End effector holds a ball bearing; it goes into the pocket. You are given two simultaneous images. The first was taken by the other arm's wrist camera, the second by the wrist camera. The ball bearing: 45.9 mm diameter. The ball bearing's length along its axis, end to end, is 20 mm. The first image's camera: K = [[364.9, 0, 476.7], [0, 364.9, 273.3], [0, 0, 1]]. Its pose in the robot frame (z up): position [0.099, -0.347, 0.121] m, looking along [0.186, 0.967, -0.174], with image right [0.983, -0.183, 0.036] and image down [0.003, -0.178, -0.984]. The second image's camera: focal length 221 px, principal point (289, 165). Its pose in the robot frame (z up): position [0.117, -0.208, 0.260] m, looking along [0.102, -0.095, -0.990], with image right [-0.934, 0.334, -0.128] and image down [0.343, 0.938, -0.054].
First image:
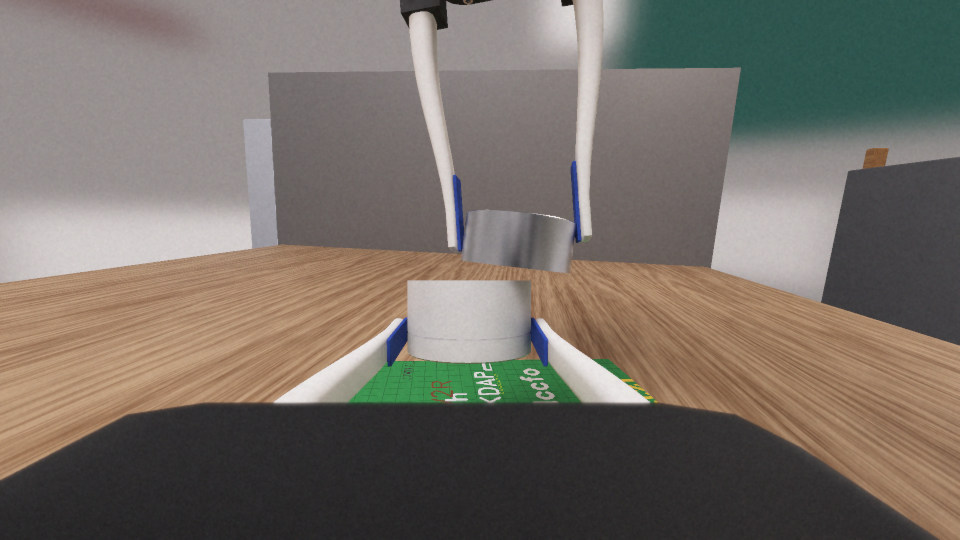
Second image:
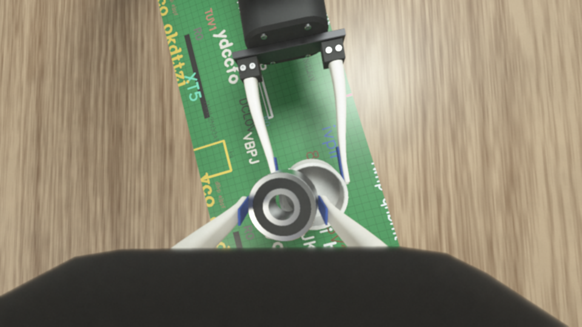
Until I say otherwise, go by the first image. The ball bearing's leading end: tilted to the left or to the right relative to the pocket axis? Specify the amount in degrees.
left, 7°

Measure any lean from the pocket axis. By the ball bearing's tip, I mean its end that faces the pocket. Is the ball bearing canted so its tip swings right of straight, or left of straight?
Left

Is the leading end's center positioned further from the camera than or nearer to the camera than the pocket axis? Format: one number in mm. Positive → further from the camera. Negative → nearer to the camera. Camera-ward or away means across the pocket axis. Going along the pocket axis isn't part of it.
-1.8

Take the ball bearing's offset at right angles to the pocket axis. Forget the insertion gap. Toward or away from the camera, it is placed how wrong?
Too much toward the camera

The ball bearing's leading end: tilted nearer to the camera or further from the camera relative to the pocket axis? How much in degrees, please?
further, 3°

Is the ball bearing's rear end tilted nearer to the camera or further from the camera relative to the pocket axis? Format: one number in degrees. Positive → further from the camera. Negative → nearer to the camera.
-3

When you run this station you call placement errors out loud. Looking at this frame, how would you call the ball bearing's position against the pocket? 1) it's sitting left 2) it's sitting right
2
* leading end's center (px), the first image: (514, 266)
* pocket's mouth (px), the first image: (469, 280)
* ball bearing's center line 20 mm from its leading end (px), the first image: (520, 219)
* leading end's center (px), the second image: (287, 199)
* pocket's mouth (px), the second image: (313, 197)
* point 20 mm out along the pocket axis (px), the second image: (314, 205)
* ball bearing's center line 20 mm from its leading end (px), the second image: (281, 207)
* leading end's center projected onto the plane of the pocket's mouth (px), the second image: (287, 197)
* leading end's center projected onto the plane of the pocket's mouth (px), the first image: (514, 280)
